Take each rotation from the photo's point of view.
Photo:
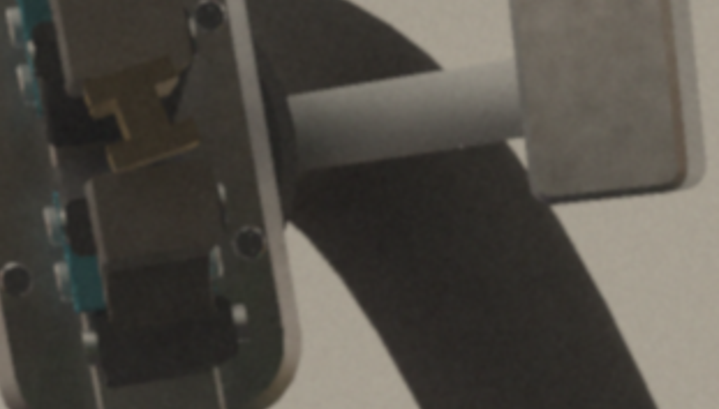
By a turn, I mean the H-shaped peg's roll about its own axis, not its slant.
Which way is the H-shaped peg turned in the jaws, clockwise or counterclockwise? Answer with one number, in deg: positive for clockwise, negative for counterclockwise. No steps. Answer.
-10.7
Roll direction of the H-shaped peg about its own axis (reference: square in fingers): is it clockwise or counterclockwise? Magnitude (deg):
10.7 degrees counterclockwise
